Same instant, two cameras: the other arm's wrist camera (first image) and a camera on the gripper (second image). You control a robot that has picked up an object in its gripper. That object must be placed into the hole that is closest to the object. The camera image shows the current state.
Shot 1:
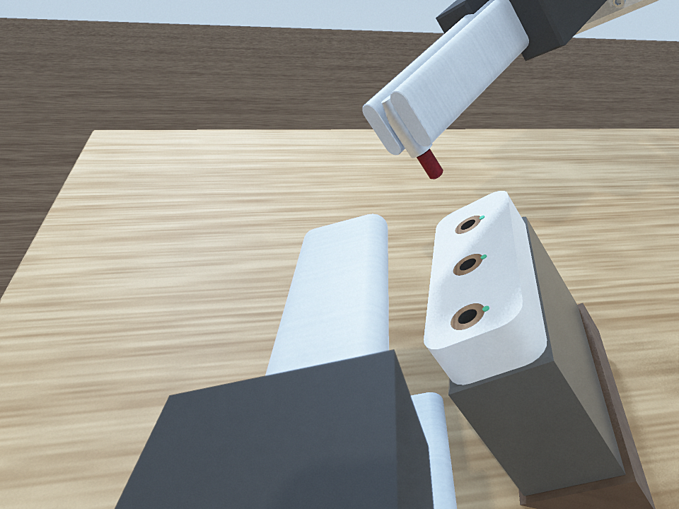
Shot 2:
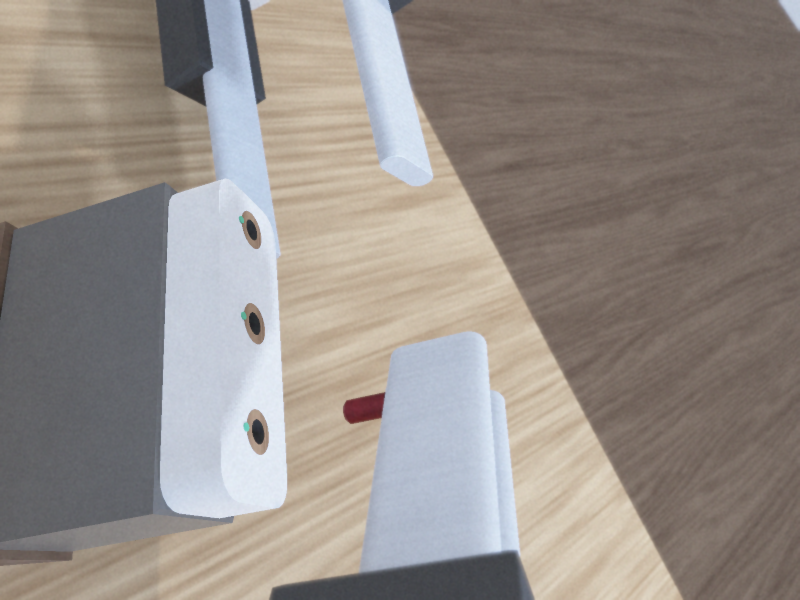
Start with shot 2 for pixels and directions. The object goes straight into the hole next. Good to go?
Yes. It's lined up and straight, so push it straight in.

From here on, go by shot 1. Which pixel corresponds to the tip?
[437, 176]

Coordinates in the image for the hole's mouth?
[468, 224]

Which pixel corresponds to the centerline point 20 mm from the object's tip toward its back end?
[408, 129]

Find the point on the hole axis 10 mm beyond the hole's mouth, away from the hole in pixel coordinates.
[454, 203]

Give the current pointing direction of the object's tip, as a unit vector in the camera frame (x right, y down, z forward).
[0.57, 0.76, 0.33]

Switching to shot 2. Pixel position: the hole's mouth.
[258, 431]

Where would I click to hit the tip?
[346, 412]

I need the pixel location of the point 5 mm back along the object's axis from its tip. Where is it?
[366, 408]

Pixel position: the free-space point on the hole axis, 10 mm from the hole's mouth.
[296, 423]

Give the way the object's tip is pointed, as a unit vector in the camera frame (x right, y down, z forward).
[-0.95, 0.23, 0.22]

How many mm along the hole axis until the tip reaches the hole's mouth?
22 mm

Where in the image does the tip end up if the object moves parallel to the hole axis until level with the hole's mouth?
[257, 431]

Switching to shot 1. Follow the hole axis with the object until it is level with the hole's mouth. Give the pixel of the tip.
[468, 224]

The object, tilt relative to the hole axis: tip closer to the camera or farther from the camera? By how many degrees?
0.2 degrees closer
